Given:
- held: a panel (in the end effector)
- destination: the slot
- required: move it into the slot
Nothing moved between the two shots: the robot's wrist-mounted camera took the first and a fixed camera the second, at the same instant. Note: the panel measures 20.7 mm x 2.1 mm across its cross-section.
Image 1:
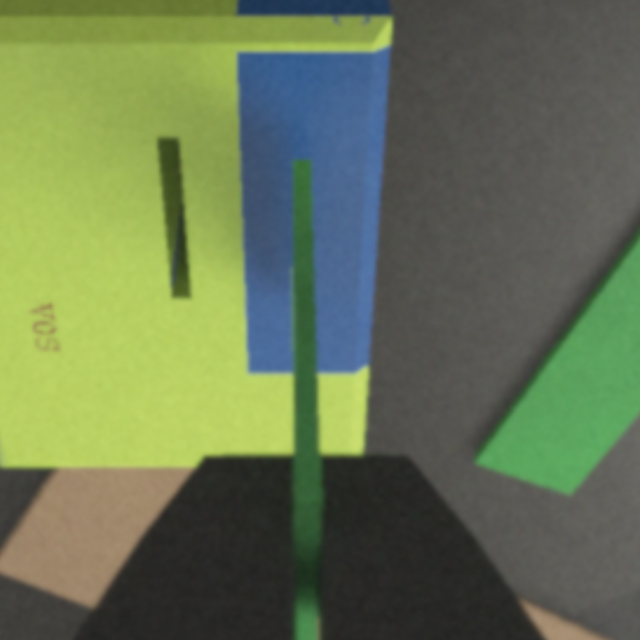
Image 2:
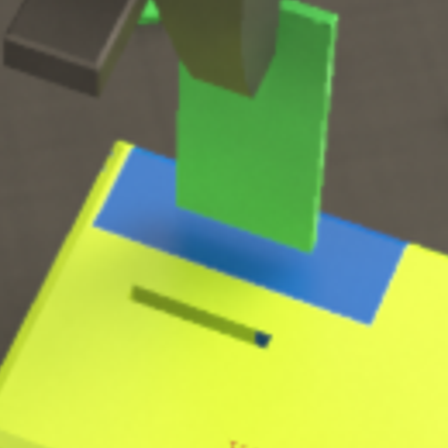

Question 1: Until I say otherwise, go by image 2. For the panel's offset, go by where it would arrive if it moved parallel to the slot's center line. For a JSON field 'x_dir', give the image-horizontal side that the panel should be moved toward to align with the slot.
left
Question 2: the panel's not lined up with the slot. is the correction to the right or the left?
to the left
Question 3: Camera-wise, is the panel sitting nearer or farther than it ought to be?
farther
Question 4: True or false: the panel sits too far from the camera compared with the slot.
True
